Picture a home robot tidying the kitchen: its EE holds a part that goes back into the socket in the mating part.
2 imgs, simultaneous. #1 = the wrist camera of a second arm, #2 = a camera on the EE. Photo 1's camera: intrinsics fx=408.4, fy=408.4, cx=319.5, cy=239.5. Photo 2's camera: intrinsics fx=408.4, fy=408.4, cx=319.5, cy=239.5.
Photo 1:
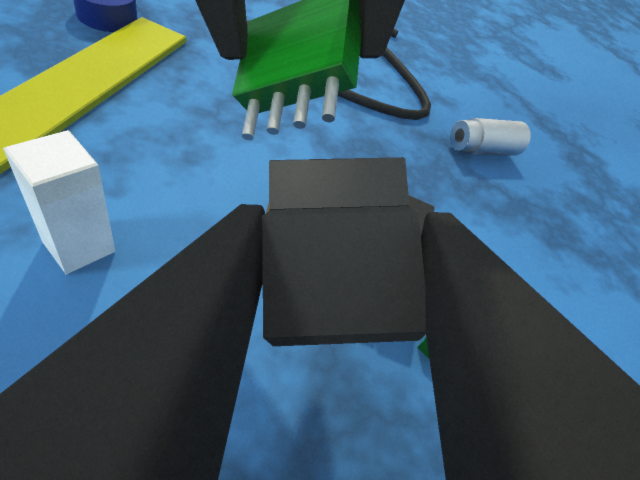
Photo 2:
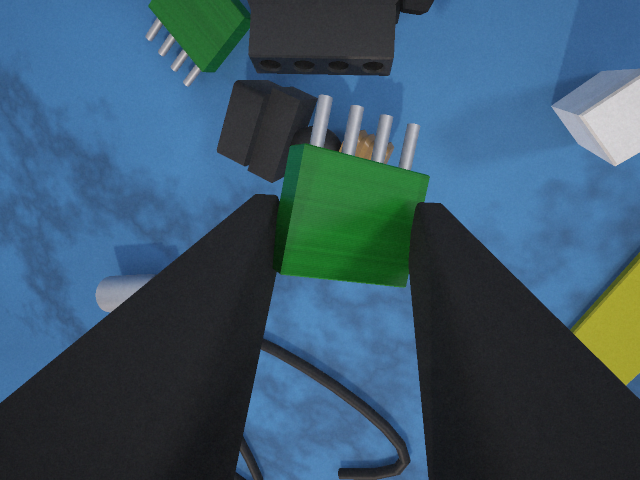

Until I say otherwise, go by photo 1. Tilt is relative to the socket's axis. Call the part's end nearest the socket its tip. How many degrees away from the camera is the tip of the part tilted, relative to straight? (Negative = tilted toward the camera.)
-8°
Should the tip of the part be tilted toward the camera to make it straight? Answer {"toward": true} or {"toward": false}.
{"toward": false}
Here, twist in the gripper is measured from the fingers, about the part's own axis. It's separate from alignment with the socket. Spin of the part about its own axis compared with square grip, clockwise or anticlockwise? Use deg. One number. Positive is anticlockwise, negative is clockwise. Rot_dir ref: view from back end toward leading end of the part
-28
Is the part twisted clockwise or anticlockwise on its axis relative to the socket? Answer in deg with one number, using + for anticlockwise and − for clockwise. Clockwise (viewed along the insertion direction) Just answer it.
-29
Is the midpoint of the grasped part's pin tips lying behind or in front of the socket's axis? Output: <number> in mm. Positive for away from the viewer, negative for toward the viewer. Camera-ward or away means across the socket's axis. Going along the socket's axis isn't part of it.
-0.2
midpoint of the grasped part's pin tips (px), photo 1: [285, 128]
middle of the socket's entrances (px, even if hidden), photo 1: [336, 165]
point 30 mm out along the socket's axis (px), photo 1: [330, 59]
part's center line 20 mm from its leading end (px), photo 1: [296, 66]
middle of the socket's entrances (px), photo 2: [321, 66]
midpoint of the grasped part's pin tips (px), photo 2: [372, 111]
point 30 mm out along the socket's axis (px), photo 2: [314, 194]
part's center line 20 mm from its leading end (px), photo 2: [354, 197]
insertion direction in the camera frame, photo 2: [0.05, -1.00, 0.06]
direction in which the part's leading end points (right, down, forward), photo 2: [0.19, -0.98, -0.09]
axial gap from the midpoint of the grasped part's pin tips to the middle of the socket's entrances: 10.4 mm
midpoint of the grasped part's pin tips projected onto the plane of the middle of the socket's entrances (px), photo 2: [374, 68]
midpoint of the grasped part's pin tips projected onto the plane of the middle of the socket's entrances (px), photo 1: [286, 166]
